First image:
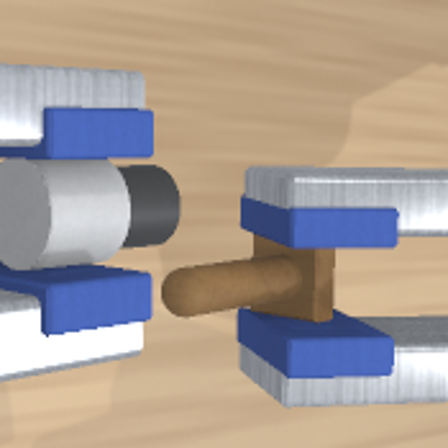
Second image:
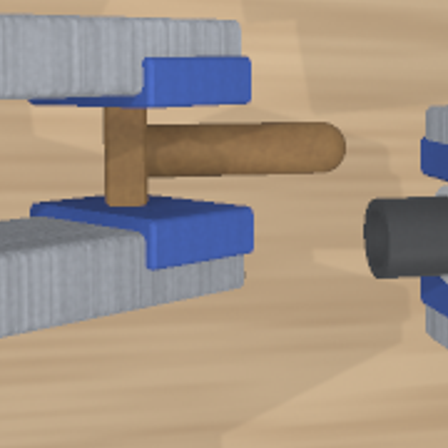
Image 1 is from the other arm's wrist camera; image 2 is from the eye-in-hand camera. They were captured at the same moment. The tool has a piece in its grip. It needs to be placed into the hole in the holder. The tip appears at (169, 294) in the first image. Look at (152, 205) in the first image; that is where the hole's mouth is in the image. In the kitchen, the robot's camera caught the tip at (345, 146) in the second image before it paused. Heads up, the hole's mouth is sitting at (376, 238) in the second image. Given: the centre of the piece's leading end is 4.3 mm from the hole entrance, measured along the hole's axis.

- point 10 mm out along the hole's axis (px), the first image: (200, 202)
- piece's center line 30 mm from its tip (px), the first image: (289, 275)
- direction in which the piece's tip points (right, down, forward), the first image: [-0.67, 0.01, -0.74]
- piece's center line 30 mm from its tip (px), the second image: (131, 151)
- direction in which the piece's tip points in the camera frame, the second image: [0.99, -0.02, 0.14]
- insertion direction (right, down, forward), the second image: [0.98, -0.02, 0.21]
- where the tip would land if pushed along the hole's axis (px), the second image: (374, 145)
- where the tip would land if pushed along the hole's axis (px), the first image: (147, 297)
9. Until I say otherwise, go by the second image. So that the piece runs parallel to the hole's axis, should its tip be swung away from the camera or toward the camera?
away
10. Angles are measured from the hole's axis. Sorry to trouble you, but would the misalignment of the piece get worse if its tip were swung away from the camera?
No
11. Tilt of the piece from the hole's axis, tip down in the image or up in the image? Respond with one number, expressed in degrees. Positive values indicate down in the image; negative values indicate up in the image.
+1
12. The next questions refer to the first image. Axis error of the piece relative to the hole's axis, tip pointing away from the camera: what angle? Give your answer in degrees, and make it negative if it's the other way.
-4
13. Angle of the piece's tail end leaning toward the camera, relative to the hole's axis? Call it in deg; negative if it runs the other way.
-4
